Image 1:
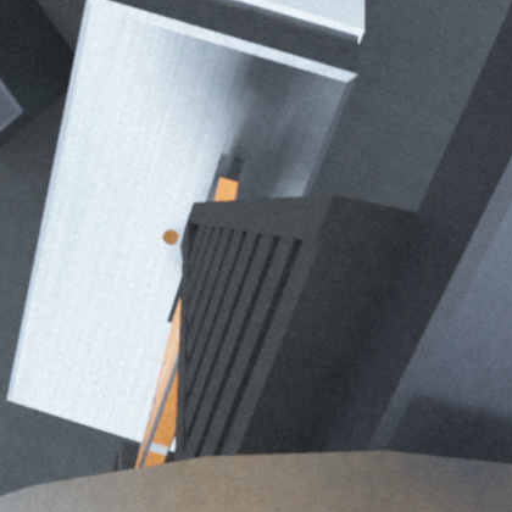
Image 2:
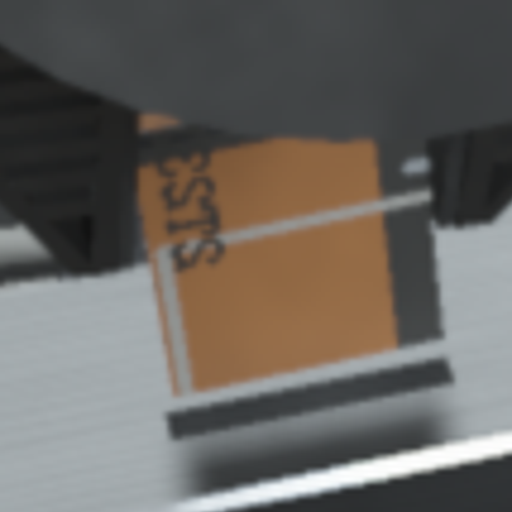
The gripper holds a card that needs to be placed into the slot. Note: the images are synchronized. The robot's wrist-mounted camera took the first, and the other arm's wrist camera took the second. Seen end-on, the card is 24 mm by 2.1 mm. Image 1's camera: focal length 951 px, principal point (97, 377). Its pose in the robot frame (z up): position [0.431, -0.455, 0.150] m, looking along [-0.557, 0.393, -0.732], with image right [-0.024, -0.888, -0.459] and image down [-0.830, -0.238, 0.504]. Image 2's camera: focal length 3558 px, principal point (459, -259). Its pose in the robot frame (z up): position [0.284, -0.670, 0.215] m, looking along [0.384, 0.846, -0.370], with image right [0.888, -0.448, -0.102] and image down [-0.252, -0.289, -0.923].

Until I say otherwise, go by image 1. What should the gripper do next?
It's lined up and straight, so push it straight in.
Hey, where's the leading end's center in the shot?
(200, 264)
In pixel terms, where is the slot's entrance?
(205, 247)
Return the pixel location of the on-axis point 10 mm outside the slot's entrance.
(194, 289)
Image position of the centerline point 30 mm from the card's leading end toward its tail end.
(164, 428)
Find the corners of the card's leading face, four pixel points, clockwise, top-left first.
(220, 176), (237, 181), (182, 340), (167, 336)
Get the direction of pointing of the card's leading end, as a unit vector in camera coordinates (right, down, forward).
[0.20, -0.63, 0.75]
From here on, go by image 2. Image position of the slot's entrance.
(310, 398)
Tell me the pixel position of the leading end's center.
(307, 361)
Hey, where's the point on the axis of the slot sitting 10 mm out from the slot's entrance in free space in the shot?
(302, 317)
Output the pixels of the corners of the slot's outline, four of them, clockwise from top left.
(164, 412), (447, 355), (455, 383), (170, 441)
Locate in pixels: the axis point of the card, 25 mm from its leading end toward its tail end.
(280, 157)
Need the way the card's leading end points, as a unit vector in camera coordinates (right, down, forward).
[0.07, 0.78, 0.62]
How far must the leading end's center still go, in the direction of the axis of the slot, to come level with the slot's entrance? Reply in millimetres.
4.5 mm
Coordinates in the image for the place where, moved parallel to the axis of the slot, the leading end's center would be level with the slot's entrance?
(311, 397)
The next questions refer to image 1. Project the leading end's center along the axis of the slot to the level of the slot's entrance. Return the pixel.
(205, 246)
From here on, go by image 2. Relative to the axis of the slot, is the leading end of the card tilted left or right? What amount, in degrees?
Right, 1°
